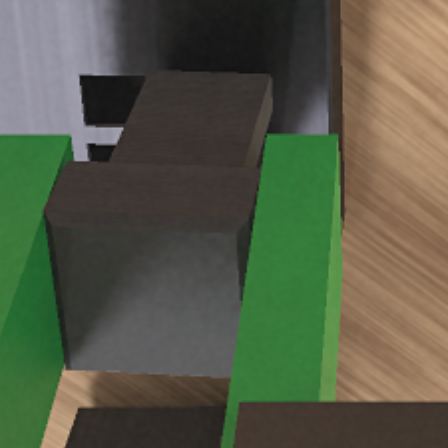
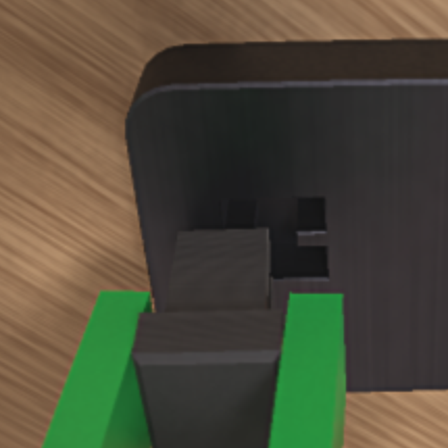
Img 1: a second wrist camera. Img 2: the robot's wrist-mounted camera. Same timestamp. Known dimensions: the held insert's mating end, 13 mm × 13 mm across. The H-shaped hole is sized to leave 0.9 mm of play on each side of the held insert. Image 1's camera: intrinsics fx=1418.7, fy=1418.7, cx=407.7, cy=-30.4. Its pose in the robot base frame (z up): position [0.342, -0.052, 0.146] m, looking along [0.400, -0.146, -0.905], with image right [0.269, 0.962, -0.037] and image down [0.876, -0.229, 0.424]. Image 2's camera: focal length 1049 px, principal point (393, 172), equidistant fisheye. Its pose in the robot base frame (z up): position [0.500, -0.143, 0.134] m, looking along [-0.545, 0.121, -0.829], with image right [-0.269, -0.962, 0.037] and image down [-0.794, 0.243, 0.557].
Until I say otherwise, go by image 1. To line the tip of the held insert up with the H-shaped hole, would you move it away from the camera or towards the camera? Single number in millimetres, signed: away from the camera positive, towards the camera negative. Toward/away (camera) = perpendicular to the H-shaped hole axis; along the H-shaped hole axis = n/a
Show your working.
Image 1: tip at (214, 124), H-shaped hole at (154, 136)
Image 2: tip at (227, 265), H-shaped hole at (275, 240)
Let g be the gap along the axis, d the offset away from image 1's camera, and s the offset to the right in image 1
s ≈ 5.7 mm
In image 1 it looks -3.4 mm out along the axis: 0.56 g + 0.83 d - 0.03 s = -3.4
In image 2 it looks 4.3 mm out along the axis: 0.61 g - 0.77 d - 0.16 s = 4.3
Solving: g = 2.0 mm, d = -5.2 mm
Answer: 5.2
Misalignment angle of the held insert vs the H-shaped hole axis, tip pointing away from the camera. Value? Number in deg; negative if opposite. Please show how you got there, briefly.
Tip at (214, 124)
20 mm back along its center line: (174, 237)
If it were straight, that would be at (180, 233)
The difference has a component of 5.3 px away from the camera
At about 8.54 px/mm, that's 5.3 / 8.54 = 0.6 mm
Its rear end leans asin(0.6 / 20) = 2° that way, so its tip points towards the camera
Answer: -2
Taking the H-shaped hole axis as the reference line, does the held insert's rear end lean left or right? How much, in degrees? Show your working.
Tip at (214, 124)
20 mm back along its center line: (174, 237)
If it were straight, that would be at (180, 233)
The difference has a component of 4.4 px left
At about 10.5 px/mm, that's 4.4 / 10.5 = 0.4 mm
Its rear end leans asin(0.4 / 20) = 1° that way, so its tip points right
Answer: 1 degree left
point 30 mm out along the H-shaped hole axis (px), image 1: (88, 310)
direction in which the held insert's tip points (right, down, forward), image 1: [0.07, -0.44, 0.89]
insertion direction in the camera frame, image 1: [0.04, -0.42, 0.90]
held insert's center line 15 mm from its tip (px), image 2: (220, 333)
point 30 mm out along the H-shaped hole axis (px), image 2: (262, 387)
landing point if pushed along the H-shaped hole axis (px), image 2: (228, 257)
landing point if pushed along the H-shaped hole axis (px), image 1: (217, 114)
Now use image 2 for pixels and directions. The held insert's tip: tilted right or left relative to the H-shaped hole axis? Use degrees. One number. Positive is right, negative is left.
-1
